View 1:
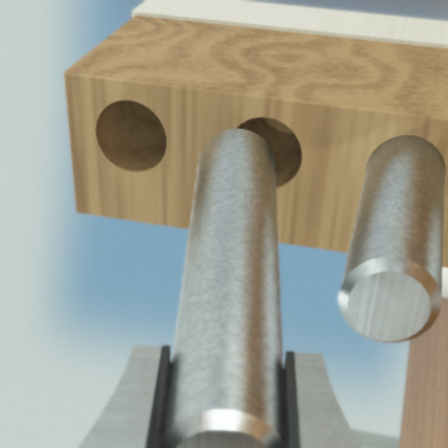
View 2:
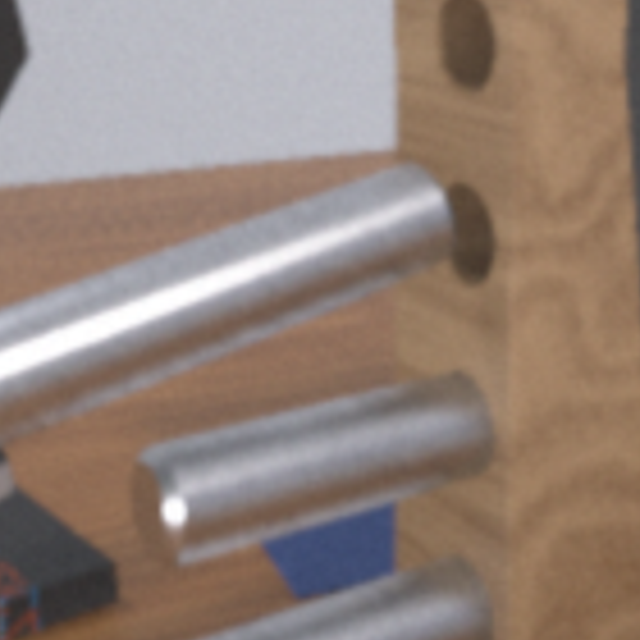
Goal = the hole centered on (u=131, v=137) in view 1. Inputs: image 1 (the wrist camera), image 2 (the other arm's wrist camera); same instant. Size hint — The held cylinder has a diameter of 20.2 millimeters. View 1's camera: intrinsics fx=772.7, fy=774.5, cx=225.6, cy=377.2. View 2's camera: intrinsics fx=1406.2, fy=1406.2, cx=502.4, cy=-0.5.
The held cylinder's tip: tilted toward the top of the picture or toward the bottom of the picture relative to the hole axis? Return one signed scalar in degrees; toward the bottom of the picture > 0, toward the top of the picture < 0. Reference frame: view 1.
-2

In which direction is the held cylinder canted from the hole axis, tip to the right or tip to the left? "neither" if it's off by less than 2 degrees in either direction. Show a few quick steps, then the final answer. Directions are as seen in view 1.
Tip at (236, 162)
50 mm back along its center line: (231, 264)
If it were straight, that would be at (186, 255)
The difference has a component of 44.8 px to the right
At about 4.56 px/mm, that's 44.8 / 4.56 = 9.8 mm
Its rear end leans asin(9.8 / 50) = 11° that way, so its tip points to the left
Answer: Left

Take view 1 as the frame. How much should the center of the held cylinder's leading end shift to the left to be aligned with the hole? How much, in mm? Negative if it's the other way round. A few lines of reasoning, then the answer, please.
Tip at (236, 162), hole at (131, 137)
Gap along the axis ≈ 7.8 mm
Pushed straight in, it lands at (242, 151)
Its miss has a component of 112.0 px to the right
Scale that way ≈ 3.53 px/mm
Offset = 112.0 / 3.53 = 31.7 mm
Answer: 31.7

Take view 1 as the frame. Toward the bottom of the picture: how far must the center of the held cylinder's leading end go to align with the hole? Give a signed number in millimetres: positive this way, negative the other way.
-1.1
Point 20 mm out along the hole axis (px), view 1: (106, 166)
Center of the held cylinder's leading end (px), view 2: (431, 210)
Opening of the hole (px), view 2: (464, 42)
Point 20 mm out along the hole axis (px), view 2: (375, 49)
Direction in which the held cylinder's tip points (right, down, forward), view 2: [0.80, -0.24, 0.55]
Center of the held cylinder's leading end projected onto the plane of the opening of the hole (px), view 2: (465, 205)

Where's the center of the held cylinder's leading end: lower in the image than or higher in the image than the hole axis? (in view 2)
Lower
